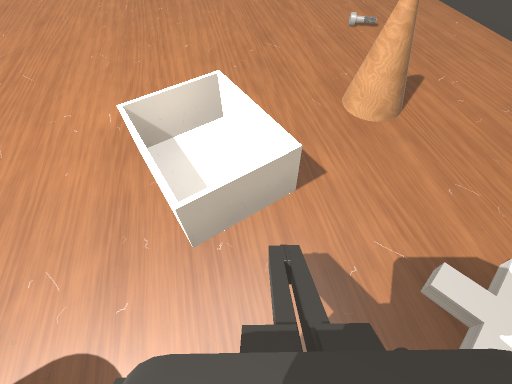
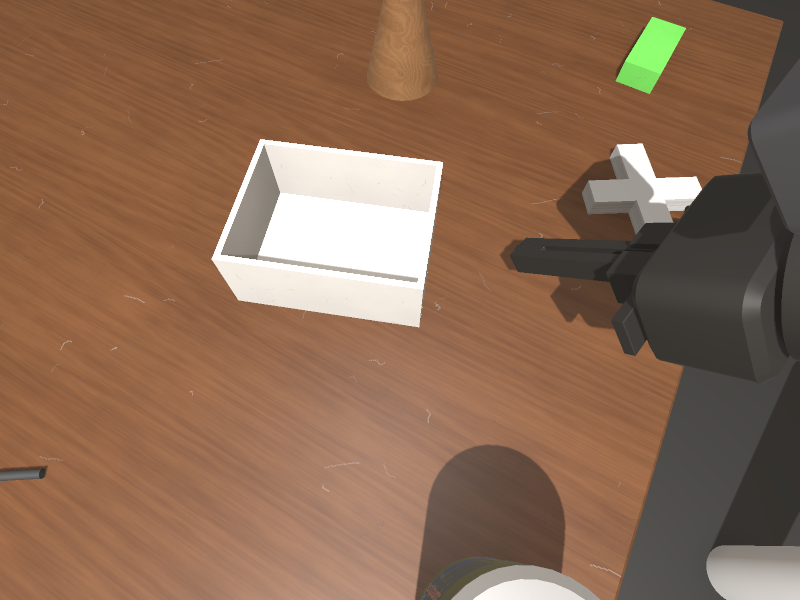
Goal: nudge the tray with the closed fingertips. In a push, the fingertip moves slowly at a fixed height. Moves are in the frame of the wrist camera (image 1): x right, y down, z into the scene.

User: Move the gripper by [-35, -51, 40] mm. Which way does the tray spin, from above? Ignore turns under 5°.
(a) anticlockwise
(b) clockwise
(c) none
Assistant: c

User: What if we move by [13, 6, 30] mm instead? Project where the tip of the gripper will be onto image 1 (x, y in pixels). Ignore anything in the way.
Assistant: [297, 253]
